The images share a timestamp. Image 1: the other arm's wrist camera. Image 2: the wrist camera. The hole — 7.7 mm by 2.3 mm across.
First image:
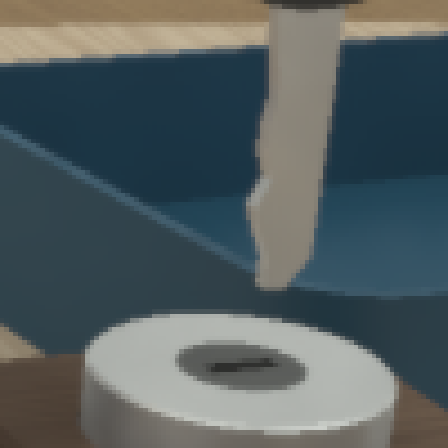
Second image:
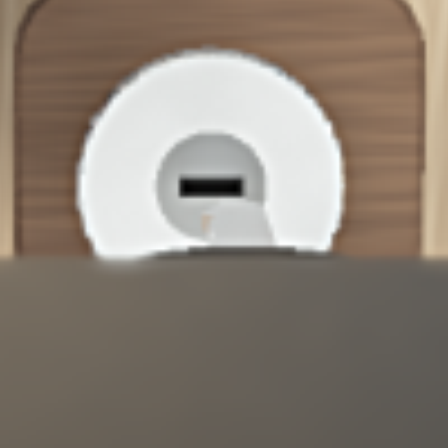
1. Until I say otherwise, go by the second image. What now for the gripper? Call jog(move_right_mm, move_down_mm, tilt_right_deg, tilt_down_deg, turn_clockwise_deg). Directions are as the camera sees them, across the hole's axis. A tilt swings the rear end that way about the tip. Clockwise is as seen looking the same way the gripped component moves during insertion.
jog(-1.7, -0.7, 0, 0, 0)
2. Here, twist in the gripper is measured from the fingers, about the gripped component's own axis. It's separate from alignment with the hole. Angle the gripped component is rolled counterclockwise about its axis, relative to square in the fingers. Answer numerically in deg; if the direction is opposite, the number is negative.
0.0
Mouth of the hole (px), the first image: [241, 366]
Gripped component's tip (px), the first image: [269, 285]
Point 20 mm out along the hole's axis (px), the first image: [265, 174]
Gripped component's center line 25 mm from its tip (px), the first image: [303, 33]
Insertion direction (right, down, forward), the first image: [-0.06, 0.89, 0.46]
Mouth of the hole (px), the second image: [211, 186]
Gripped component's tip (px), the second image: [228, 207]
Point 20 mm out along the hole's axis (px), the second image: [217, 220]
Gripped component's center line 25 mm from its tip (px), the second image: [240, 254]
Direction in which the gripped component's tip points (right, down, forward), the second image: [0.00, -0.11, 0.99]
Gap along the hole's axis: 9 mm
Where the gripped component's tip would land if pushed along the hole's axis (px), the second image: [225, 193]
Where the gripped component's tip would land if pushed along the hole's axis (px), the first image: [259, 367]
